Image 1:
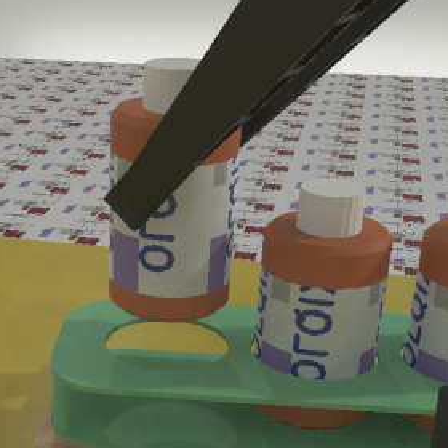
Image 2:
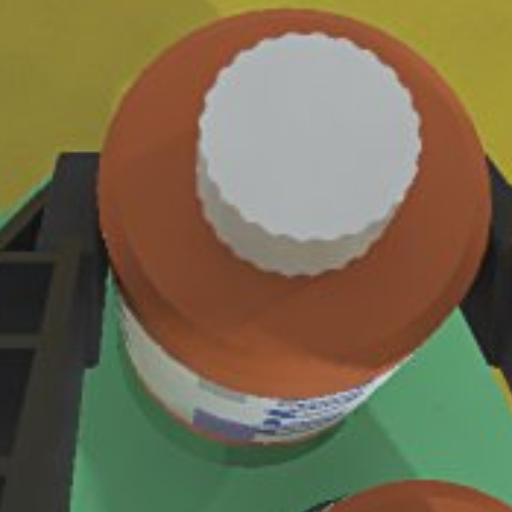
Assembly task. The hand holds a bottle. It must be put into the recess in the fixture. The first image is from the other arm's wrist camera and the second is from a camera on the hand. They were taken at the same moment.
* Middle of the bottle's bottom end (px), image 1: (168, 299)
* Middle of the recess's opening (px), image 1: (166, 341)
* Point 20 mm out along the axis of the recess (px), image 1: (168, 283)
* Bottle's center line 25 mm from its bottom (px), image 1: (171, 223)
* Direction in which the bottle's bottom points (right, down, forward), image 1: [0.00, 0.88, 0.47]
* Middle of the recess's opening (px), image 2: (247, 333)
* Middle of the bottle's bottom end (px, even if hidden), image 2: (255, 312)
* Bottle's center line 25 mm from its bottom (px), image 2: (268, 268)
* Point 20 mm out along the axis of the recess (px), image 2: (256, 303)
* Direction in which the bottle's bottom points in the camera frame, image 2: [-0.01, 0.35, 0.94]
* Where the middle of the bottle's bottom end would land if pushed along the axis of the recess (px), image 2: (248, 332)
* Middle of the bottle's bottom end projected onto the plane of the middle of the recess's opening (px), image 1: (166, 341)
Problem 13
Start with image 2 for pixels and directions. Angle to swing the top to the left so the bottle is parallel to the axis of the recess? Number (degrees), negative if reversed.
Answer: 0
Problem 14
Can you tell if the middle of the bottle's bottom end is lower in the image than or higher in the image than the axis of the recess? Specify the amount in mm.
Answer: 0.1 mm higher
